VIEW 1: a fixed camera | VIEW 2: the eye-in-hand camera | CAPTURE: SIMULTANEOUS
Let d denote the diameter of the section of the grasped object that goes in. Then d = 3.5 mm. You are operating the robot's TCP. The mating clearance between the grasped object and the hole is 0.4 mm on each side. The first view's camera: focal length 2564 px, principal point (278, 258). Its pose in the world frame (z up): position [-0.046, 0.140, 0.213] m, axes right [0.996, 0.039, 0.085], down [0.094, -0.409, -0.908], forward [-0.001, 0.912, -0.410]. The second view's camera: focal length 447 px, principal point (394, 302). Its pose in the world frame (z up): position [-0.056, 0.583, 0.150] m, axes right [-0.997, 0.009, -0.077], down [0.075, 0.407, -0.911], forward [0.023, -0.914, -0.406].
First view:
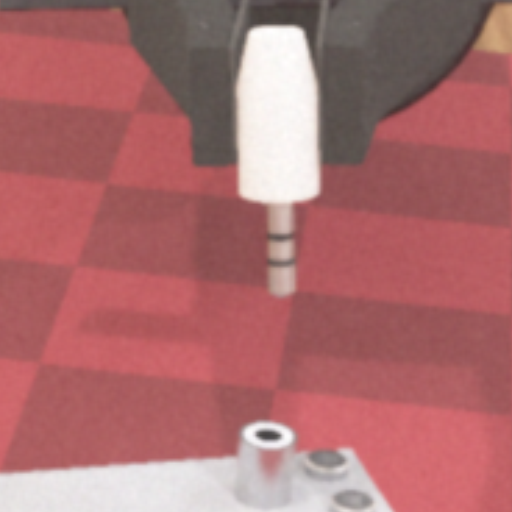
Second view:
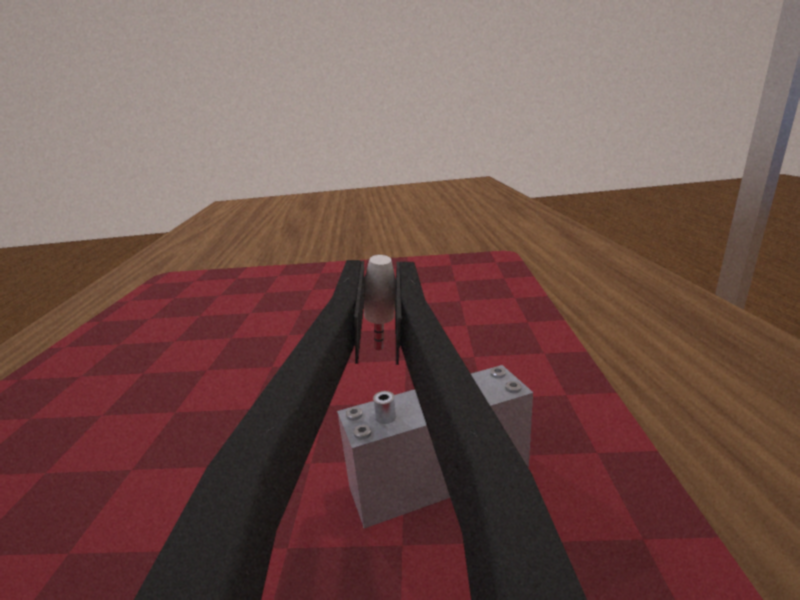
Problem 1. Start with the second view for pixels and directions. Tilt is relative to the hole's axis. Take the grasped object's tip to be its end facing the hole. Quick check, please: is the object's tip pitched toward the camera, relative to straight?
No

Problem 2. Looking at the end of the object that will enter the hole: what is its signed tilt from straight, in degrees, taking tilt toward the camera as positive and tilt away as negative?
-8°
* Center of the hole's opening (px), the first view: (268, 435)
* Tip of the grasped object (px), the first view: (281, 294)
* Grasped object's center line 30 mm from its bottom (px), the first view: (276, 70)
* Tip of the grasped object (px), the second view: (378, 348)
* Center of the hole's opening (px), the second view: (383, 397)
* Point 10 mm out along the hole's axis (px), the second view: (381, 374)
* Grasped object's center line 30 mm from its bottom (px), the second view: (380, 273)
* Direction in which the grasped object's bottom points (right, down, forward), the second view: [-0.04, 0.85, 0.52]
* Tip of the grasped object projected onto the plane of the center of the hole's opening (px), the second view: (383, 397)
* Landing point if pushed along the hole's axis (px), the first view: (268, 435)
